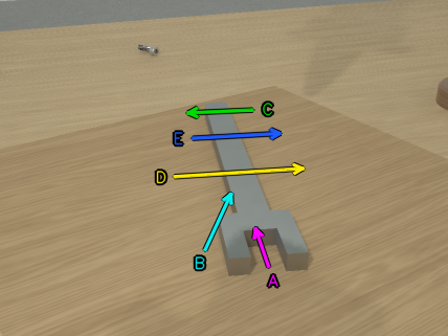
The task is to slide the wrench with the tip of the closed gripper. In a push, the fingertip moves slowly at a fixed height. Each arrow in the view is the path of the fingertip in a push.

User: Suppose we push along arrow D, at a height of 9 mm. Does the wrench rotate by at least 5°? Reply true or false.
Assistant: true
